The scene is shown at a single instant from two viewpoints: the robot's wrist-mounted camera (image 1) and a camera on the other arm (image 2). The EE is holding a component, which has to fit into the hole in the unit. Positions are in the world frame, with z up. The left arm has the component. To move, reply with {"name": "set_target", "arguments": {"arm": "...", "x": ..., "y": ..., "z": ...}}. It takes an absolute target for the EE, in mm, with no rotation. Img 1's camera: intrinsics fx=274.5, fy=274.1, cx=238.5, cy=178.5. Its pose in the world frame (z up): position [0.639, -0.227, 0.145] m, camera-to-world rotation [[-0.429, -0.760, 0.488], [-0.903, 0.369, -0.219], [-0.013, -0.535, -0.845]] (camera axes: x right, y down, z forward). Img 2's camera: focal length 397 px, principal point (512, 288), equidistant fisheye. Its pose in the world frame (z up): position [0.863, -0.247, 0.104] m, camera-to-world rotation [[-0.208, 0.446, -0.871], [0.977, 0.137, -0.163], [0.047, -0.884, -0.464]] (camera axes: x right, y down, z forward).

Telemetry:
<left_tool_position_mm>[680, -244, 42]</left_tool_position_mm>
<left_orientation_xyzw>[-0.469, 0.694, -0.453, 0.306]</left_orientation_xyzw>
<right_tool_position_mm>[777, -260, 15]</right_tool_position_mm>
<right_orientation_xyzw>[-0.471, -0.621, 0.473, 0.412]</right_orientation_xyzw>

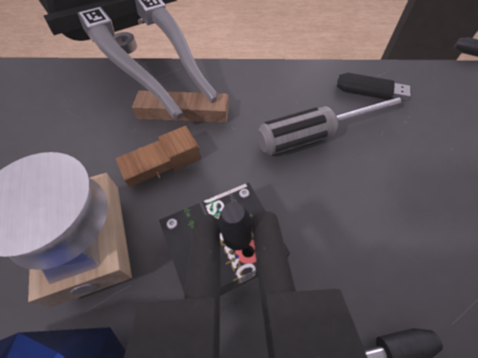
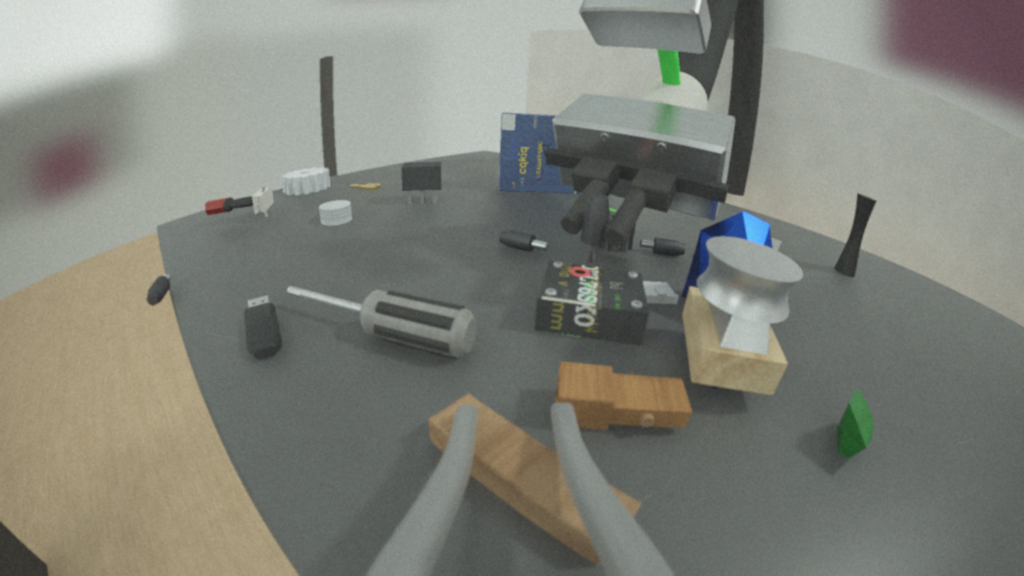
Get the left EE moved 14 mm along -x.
{"name": "set_target", "arguments": {"arm": "left", "x": 666, "y": -244, "z": 42}}
